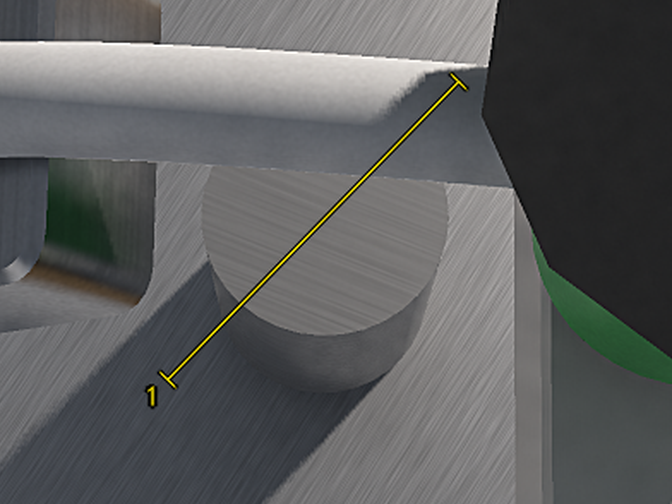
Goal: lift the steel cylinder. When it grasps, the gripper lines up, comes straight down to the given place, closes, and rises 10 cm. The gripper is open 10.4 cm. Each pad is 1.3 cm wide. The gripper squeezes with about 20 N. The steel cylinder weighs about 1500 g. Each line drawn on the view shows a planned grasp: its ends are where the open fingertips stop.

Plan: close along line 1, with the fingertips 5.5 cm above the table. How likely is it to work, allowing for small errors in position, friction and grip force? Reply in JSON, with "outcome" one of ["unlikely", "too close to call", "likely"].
{"outcome": "likely"}
